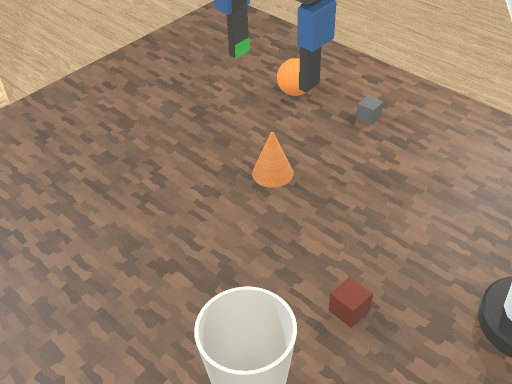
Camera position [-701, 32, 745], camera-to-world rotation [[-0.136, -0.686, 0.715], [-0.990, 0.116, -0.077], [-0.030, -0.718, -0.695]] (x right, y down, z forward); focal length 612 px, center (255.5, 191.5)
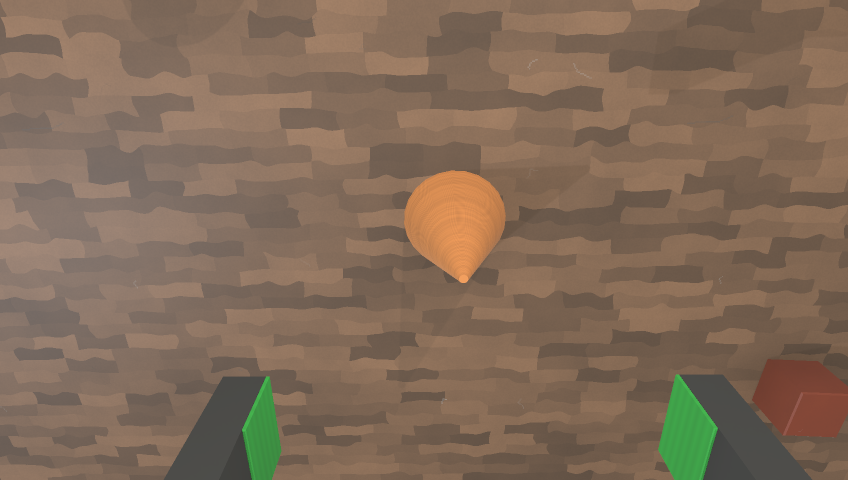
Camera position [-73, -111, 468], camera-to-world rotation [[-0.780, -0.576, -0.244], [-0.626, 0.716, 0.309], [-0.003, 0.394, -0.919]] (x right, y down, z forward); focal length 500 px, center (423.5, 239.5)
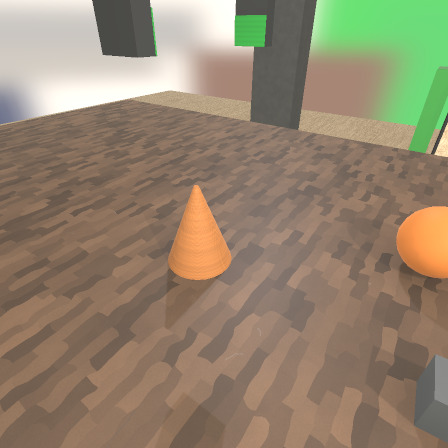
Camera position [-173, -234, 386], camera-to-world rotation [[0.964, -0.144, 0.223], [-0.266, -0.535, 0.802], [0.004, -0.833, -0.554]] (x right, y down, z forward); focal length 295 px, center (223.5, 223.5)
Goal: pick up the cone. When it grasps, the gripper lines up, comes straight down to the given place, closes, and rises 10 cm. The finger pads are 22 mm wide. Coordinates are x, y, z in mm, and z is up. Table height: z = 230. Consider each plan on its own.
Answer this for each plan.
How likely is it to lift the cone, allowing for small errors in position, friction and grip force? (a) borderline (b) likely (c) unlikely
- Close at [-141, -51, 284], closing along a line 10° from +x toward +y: b
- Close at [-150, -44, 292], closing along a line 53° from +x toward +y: a
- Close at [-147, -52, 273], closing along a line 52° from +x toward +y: b
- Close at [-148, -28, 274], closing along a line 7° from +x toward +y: c
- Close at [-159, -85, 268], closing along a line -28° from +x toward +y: c
